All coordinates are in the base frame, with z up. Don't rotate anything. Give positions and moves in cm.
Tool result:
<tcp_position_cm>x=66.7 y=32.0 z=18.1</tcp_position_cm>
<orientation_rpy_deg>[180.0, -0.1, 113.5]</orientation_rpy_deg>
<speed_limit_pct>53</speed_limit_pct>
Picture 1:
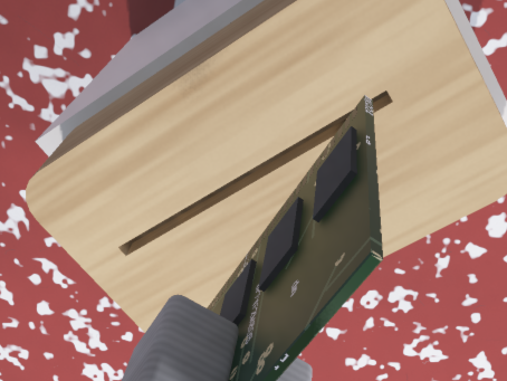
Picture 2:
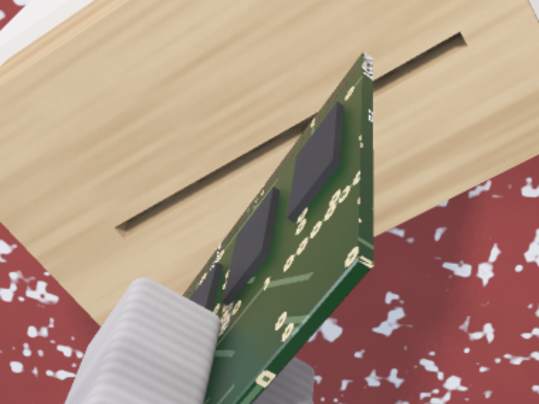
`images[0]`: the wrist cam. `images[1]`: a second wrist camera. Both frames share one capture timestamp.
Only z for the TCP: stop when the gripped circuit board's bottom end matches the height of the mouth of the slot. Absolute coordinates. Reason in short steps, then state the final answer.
Now at x=66.7 y=32.0 z=18.1
Move by x=0.0 y=0.0 z=-3.2
x: 66.7 + 0.0 = 66.7
y: 32.0 + 0.0 = 32.0
z: 18.1 - 3.2 = 14.9
Answer: x=66.7 y=32.0 z=14.9

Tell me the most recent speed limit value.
53%
